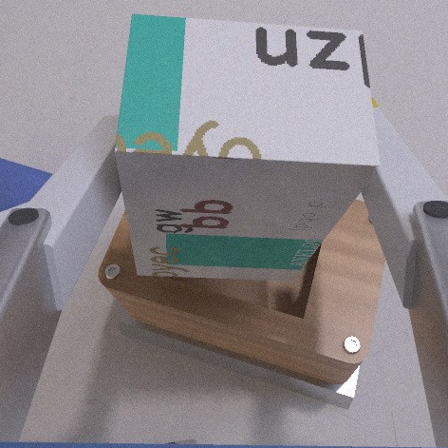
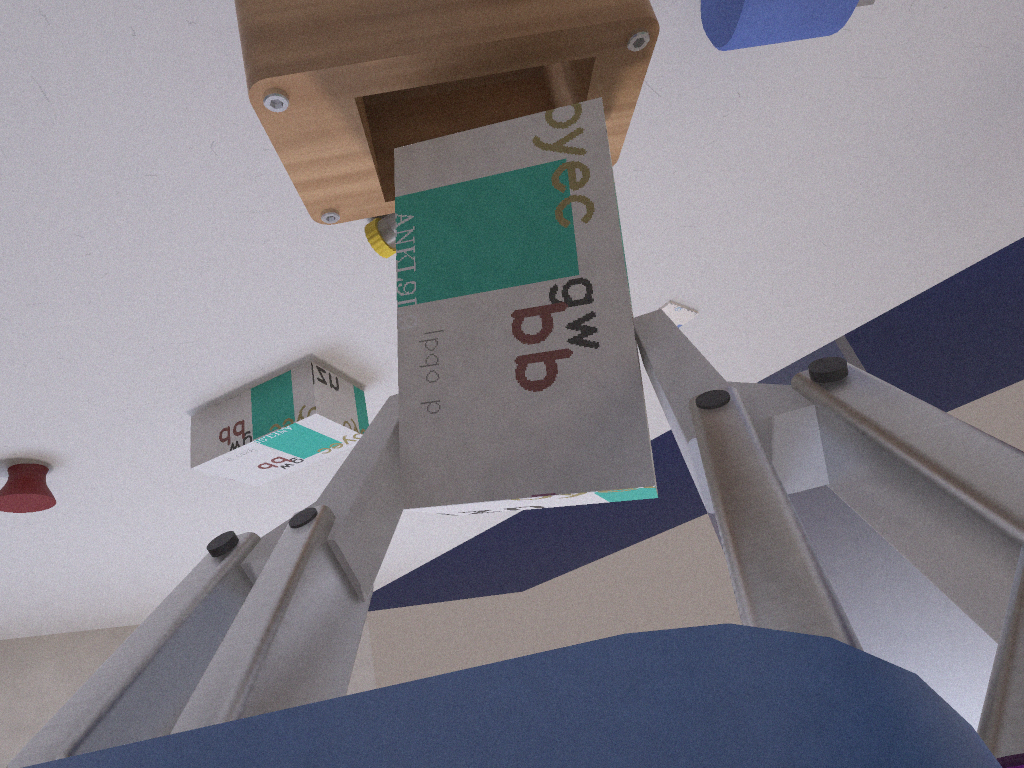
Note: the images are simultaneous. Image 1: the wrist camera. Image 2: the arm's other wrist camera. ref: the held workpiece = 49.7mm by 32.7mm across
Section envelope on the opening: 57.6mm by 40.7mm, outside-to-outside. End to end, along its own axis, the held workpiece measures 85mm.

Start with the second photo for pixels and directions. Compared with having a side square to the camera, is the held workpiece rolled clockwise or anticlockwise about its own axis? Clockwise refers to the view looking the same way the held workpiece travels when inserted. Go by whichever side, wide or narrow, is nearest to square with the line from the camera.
anticlockwise
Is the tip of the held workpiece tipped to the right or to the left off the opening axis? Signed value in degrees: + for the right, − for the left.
10
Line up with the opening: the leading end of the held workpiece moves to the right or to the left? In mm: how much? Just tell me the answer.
6 mm left
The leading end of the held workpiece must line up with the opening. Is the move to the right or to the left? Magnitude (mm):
6 mm left
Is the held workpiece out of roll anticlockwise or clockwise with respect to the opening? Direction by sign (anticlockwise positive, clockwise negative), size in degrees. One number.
17
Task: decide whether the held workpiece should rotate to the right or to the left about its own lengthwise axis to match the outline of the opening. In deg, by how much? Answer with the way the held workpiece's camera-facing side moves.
17 degrees right
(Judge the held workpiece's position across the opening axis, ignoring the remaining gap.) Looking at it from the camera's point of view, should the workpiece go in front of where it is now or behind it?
behind
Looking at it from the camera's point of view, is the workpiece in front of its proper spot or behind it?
front
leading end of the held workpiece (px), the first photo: [216, 229]
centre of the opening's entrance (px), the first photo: [237, 238]
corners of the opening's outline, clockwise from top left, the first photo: [181, 170], [330, 208], [303, 318], [141, 270]
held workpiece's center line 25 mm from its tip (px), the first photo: [223, 200]
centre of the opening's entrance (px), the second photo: [479, 137]
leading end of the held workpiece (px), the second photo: [511, 166]
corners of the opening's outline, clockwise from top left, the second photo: [354, 97], [595, 56], [572, 166], [385, 202]
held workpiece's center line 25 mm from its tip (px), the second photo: [518, 254]
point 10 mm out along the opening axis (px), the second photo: [487, 168]
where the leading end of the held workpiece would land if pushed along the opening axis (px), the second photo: [499, 124]
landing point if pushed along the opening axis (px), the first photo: [219, 243]
